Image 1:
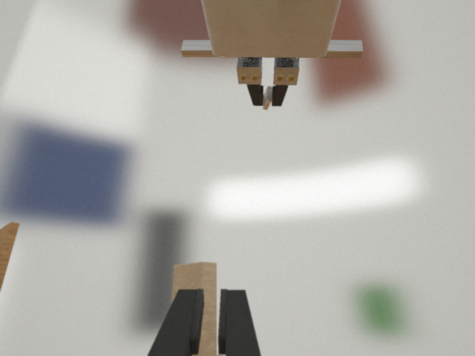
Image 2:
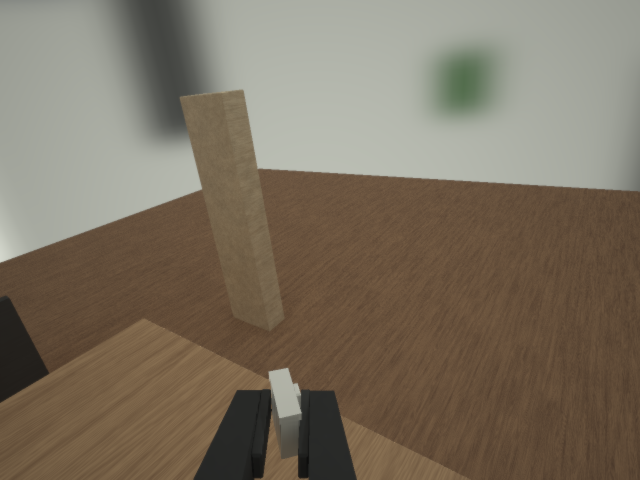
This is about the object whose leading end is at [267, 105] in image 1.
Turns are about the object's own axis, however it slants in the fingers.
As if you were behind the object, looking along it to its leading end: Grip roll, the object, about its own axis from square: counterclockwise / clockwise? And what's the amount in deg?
16 deg counterclockwise
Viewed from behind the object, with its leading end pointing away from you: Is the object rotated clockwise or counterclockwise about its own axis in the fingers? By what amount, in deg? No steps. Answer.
16 deg counterclockwise
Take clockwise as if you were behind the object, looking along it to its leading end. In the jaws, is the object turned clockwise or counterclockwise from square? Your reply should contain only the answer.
counterclockwise
